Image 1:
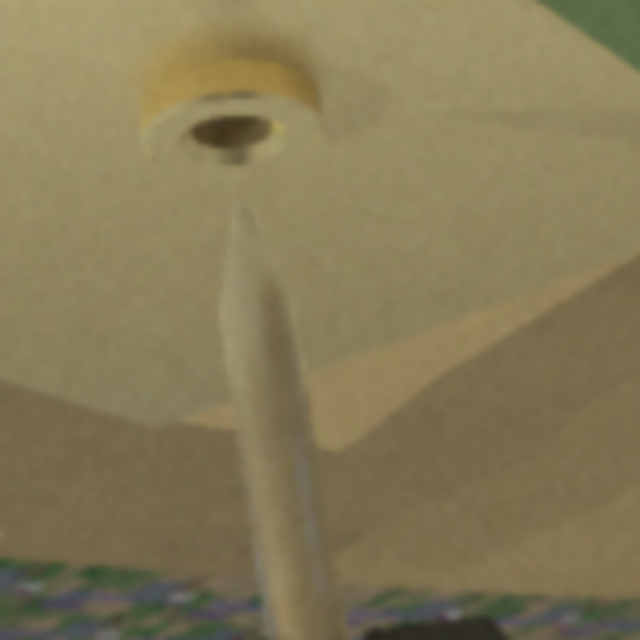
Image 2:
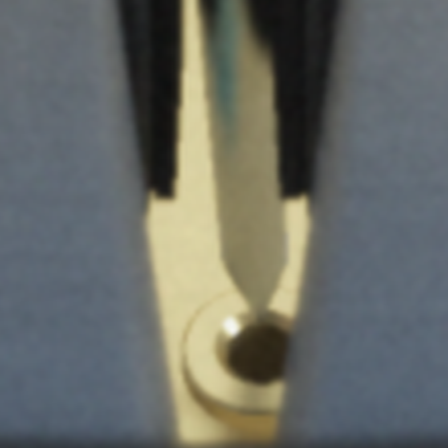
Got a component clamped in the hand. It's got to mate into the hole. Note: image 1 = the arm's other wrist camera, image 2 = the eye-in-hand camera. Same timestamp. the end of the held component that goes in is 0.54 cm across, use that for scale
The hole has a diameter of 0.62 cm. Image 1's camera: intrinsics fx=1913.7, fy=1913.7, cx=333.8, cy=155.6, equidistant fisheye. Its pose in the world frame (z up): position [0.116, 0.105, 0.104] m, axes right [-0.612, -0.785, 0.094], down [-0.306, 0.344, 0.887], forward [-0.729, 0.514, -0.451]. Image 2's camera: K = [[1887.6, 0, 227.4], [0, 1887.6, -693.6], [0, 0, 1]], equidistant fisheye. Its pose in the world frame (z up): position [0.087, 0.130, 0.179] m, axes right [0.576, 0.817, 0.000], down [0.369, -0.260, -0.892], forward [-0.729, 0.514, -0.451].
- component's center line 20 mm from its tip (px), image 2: (247,160)
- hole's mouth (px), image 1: (233,140)
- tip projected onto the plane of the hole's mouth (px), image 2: (259,347)
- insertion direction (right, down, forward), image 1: [-0.09, -0.89, 0.45]
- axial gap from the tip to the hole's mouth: 0.49 cm
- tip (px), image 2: (260,317)
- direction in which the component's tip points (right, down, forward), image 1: [-0.16, -0.91, 0.37]
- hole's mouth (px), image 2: (262,347)
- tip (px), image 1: (240,200)

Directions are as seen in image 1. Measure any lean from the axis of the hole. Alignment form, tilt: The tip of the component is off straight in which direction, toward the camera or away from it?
The tip is off straight by 5° toward the camera.
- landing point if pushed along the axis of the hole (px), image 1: (235,140)

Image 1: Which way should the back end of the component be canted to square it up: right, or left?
It should be canted left.

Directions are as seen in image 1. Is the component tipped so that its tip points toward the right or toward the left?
Its tip points toward the left.
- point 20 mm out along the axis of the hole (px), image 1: (253,396)

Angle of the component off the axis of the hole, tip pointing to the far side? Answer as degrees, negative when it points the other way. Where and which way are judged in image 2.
-5

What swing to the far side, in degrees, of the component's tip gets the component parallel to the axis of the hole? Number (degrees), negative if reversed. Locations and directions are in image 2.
5

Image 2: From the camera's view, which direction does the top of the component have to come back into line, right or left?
Right

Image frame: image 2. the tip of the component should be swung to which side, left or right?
left
